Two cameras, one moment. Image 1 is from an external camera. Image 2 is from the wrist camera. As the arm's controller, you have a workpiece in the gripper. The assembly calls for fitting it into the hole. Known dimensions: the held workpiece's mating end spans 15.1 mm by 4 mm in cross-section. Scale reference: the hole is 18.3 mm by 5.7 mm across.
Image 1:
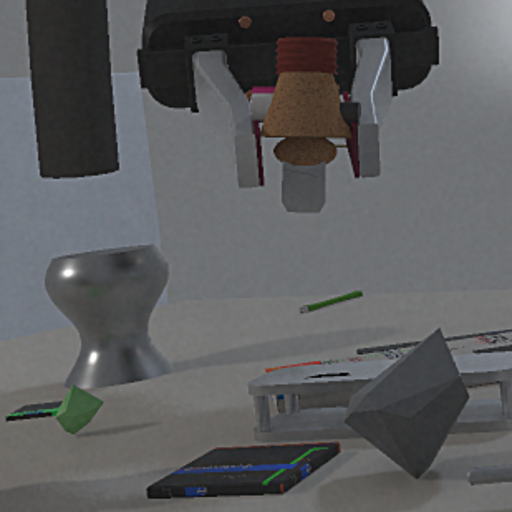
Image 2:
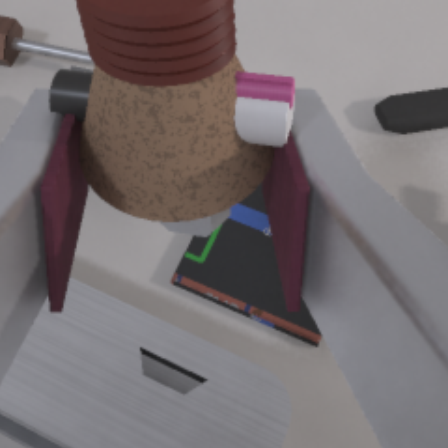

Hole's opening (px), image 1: (330, 375)
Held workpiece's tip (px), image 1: (304, 212)
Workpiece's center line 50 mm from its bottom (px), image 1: (306, 66)
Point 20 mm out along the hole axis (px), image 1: (323, 317)
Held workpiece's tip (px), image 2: (189, 227)
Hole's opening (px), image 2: (168, 373)
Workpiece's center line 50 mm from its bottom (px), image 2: (159, 29)
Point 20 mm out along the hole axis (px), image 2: (171, 336)
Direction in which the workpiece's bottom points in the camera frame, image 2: [0.09, 0.70, 0.71]
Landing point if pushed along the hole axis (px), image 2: (177, 357)
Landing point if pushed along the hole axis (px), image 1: (325, 377)

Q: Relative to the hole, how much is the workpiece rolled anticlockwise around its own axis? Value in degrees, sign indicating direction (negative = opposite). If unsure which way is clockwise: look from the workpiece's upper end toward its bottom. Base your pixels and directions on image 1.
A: +11

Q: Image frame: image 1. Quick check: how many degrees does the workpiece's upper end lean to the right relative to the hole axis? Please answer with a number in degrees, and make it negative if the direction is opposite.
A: +8

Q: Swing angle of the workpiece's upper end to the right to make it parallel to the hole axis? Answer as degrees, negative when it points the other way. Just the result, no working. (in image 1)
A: -8

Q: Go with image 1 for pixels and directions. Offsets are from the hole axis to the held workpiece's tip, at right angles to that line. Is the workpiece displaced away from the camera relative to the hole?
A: No

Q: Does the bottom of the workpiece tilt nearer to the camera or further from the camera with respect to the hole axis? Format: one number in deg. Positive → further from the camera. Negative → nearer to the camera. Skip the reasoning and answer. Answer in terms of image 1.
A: -1

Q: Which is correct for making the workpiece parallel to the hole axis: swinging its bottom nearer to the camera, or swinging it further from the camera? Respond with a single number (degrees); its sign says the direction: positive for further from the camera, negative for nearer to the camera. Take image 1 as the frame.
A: +1
